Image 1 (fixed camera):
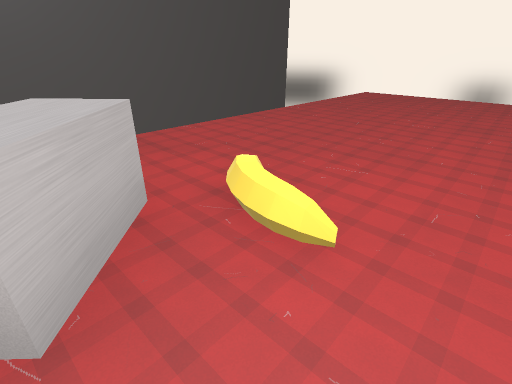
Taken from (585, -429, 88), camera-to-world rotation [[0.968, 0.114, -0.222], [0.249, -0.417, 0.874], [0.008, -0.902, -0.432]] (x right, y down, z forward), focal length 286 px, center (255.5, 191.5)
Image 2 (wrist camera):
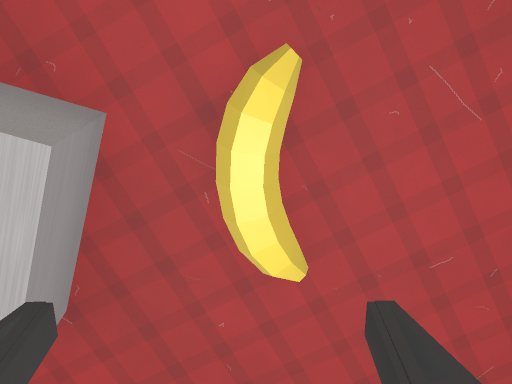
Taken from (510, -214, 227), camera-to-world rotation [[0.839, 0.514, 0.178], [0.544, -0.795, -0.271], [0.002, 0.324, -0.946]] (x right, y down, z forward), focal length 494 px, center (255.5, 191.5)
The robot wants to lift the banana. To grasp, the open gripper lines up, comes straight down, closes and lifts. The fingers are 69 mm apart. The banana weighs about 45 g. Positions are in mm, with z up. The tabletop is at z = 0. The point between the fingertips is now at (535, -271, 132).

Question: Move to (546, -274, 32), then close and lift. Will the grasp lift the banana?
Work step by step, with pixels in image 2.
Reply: Open fingertips: (165, 201) and (330, 200)
Their height above the table: 32 mm
Way in: clear.
Between the pads: nothing. They close 8 mm short of it.
Answer: No
